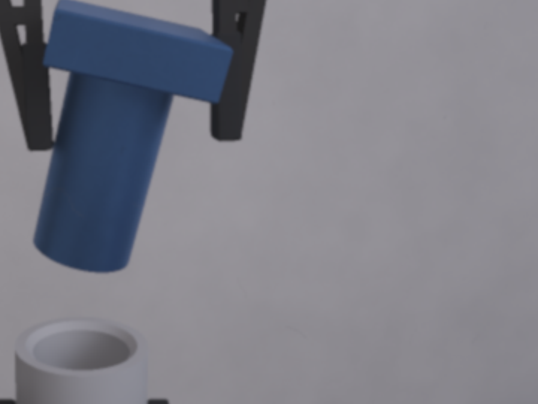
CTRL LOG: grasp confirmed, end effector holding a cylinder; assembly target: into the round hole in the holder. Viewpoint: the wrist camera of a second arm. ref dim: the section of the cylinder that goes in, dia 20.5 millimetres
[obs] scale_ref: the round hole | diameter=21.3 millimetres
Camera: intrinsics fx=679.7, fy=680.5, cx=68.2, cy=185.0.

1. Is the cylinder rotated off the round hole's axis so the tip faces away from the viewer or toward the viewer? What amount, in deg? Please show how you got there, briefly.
If it were straight, the cylinder would be seen about 72° from end-on
It's seen about 66° from end-on
Its rear end leans 72 - 66 = 6° toward the viewer, so its tip points away from the viewer
Final answer: away, 6°

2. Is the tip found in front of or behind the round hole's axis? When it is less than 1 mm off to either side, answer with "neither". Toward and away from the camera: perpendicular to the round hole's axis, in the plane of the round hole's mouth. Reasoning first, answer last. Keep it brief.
Tip at (81, 248), round hole at (81, 343)
Gap along the axis ≈ 22.6 mm
Pushed straight in, it lands at (80, 349)
Its miss has a component of 6.3 px toward the viewer
Scale that way ≈ 2.05 px/mm
Offset = 6.3 / 2.05 = 3.1 mm
Final answer: in front

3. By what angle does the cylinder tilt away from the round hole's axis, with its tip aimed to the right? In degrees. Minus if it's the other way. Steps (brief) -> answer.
Tip at (81, 248)
30 mm back along its center line: (115, 110)
If it were straight, that would be at (81, 103)
The difference has a component of 32.9 px to the right
At about 5.12 px/mm, that's 32.9 / 5.12 = 6.4 mm
Its rear end leans asin(6.4 / 30) = 12° that way, so its tip points to the left
Final answer: -12

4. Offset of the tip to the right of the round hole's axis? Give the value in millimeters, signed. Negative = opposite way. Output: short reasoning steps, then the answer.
Tip at (81, 248), round hole at (81, 343)
Gap along the axis ≈ 22.6 mm
Pushed straight in, it lands at (80, 349)
Its miss has a component of 0.4 px to the left
Scale that way ≈ 4.62 px/mm
Offset = 0.4 / 4.62 = 0.1 mm
Final answer: -0.1
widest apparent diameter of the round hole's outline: 97 px
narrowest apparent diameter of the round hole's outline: 43 px
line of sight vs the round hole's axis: 65°
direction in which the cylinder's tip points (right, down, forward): [-0.21, 0.92, 0.32]
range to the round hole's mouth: 15.3 cm
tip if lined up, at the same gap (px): (81, 244)
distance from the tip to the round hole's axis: 3.0 mm
